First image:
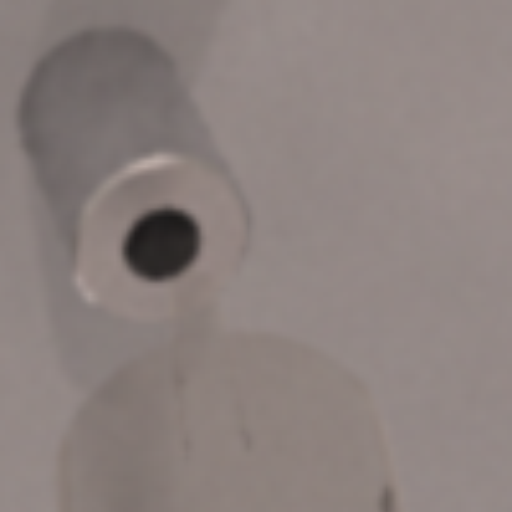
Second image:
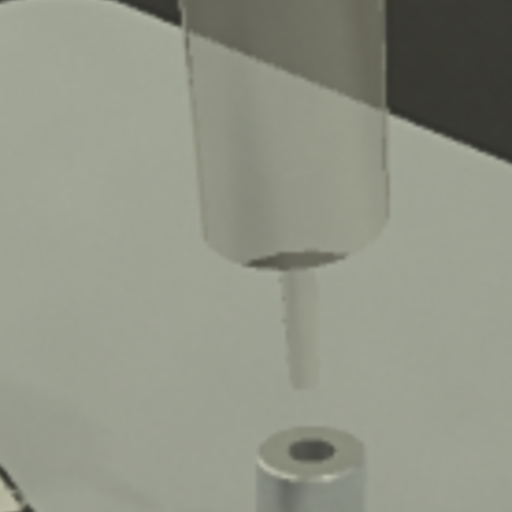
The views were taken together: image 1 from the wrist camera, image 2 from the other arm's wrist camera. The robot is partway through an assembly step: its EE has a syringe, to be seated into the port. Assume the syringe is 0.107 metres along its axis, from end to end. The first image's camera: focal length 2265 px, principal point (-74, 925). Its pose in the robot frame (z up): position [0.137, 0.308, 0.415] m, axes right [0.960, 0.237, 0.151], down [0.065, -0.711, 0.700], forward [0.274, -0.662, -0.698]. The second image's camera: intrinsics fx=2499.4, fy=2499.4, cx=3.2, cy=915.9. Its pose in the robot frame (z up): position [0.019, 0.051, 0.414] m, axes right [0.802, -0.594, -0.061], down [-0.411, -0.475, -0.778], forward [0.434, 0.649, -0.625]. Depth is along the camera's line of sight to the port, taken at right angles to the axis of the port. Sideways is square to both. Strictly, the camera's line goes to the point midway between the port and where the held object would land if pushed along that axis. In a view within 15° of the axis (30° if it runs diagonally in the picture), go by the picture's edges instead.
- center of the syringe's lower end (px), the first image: (192, 291)
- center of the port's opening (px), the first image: (162, 245)
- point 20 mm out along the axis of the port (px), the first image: (233, 400)
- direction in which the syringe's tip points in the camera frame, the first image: [0.00, -0.73, 0.69]
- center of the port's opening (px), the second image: (311, 451)
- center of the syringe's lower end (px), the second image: (304, 381)
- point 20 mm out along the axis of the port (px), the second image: (314, 287)
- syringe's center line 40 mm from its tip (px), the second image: (284, 50)
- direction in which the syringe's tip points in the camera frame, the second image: [0.14, 0.68, 0.72]
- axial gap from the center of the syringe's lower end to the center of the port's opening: 8 mm
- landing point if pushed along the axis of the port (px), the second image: (303, 448)
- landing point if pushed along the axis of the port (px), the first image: (164, 230)

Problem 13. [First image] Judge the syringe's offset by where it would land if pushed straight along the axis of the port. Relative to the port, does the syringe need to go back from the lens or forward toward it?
Back from the lens, 1 mm.

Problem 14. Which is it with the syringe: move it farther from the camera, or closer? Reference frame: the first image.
Move it farther from the camera, 1 mm.

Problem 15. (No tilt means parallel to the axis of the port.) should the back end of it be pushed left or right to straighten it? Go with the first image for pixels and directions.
right

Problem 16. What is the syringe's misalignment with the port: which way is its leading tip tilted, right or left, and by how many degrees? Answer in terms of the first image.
Right, 8 degrees
